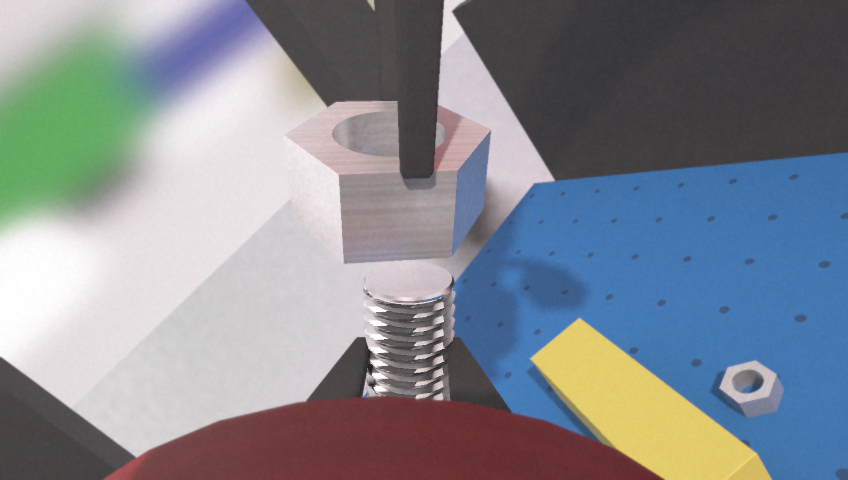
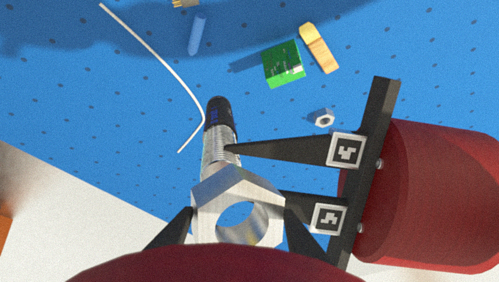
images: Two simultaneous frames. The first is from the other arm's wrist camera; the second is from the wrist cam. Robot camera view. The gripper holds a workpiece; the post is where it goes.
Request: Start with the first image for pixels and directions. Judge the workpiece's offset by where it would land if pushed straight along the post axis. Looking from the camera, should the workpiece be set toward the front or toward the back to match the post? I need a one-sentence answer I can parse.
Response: It should be set toward the back.
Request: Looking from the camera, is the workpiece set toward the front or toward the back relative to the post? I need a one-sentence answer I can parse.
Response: It is set toward the front.
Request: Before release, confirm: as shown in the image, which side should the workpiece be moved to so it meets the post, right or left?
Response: Right
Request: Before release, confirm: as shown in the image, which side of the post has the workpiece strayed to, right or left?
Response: Left
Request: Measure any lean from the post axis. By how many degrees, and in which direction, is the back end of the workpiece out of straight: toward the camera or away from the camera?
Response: 12°, toward the camera
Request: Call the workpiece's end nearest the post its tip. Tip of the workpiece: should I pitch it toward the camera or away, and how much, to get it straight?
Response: Toward, 12°
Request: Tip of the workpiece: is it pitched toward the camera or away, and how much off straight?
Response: Away, 12°
